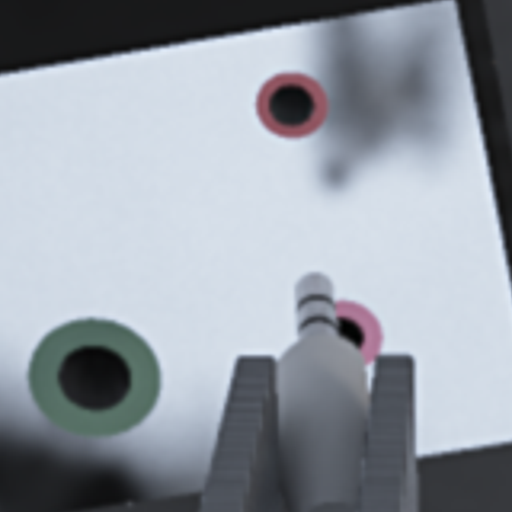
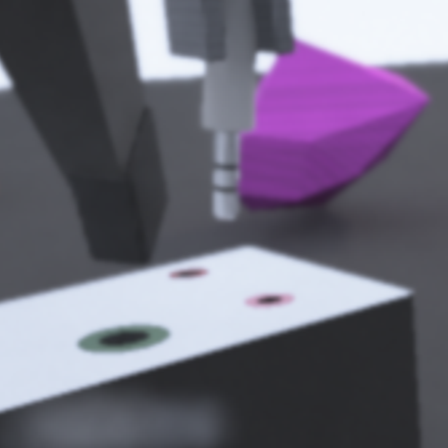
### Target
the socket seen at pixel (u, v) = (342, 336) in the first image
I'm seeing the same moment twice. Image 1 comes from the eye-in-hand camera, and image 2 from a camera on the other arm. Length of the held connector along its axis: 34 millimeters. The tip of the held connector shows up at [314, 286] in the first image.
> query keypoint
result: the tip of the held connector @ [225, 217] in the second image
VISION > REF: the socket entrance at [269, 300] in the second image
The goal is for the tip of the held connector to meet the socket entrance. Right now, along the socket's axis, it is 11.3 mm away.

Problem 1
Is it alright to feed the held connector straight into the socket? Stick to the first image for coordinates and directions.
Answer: Not yet. Tilt the held connector's back end 7.6° left and 2.4° towards the camera, pivoting on its leading end. Shift the held connector 3.4 mm right and 10.9 mm away from the camera. Then guide it straight in.
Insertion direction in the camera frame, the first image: [-0.02, -0.26, 0.97]
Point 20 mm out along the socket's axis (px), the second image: [256, 170]
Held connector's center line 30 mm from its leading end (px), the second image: [232, 19]
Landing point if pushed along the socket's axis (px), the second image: [232, 286]
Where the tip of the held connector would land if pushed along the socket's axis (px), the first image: [324, 229]
